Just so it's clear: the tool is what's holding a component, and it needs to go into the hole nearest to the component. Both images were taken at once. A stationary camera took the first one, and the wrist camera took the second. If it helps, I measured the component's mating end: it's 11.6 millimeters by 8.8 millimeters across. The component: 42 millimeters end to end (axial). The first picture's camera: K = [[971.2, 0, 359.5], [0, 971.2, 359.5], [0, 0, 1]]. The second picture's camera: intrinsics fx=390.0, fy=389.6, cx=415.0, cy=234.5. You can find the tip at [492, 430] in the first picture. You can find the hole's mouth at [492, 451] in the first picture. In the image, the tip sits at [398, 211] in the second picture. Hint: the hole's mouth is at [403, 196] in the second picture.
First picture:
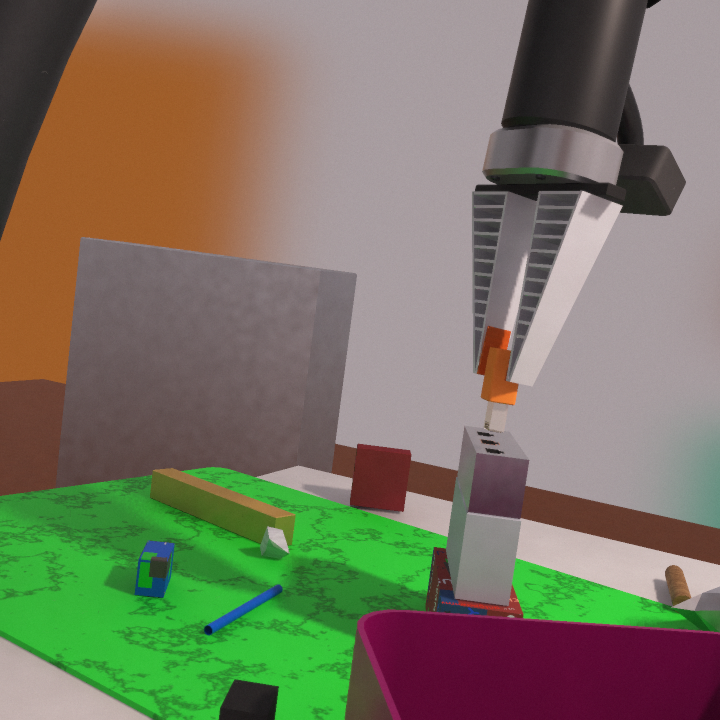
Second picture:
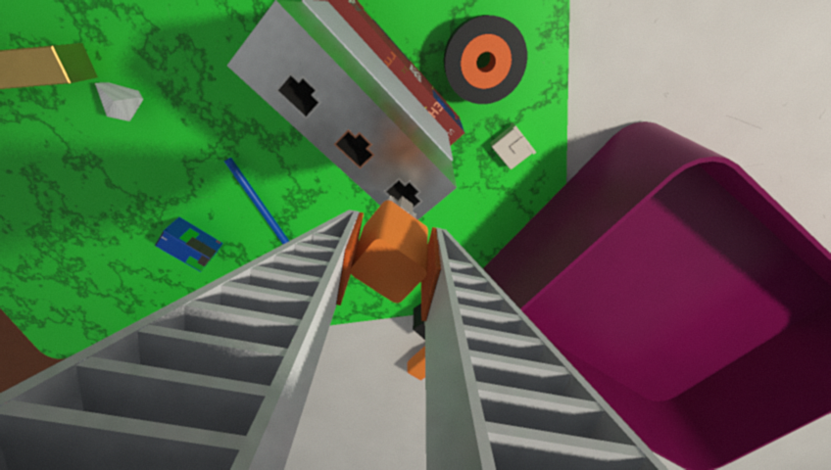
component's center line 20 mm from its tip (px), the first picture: [499, 392]
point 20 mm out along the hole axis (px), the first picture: [498, 412]
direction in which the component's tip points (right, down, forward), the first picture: [-0.17, 0.98, 0.04]
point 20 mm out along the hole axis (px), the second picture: [401, 220]
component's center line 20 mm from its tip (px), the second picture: [394, 235]
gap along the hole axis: 10.5 mm
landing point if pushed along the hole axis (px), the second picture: [399, 199]
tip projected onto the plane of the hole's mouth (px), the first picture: [489, 450]
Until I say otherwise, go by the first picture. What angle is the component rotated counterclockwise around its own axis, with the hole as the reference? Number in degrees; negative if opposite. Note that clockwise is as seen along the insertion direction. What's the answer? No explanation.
8
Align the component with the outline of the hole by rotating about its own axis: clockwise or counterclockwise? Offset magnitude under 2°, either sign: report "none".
clockwise
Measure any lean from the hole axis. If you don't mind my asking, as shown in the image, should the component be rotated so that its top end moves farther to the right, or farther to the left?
Its top end should move 2° farther to the left.
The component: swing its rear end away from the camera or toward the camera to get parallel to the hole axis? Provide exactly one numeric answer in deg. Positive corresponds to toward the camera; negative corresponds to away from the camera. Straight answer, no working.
3
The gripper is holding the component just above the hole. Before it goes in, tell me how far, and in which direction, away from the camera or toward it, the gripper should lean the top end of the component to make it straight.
3 degrees, toward the camera
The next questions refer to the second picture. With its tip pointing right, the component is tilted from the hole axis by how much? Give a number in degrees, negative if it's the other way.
1
